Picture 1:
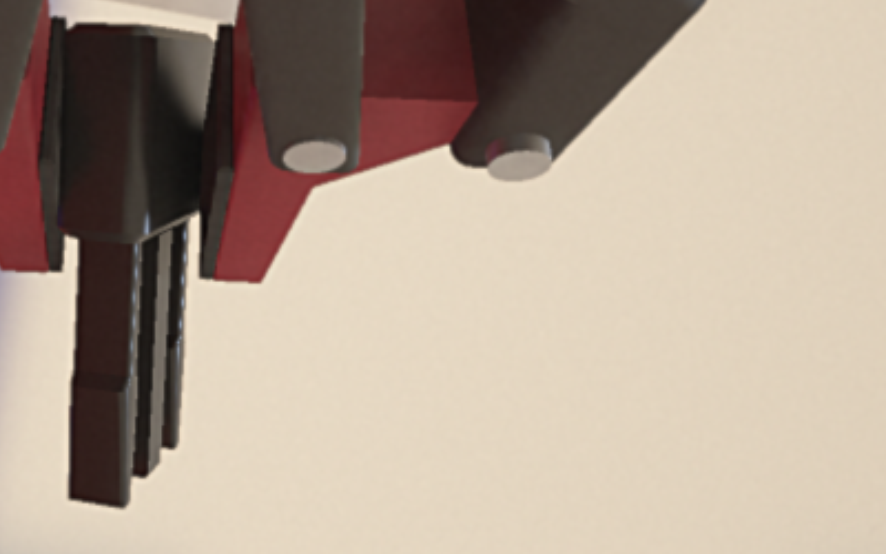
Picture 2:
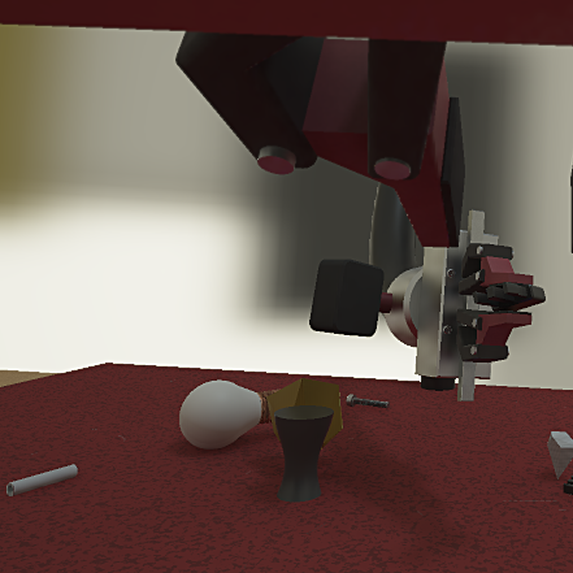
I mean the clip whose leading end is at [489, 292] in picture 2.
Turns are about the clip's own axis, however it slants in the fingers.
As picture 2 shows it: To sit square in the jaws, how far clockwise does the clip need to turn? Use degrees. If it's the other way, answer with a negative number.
17
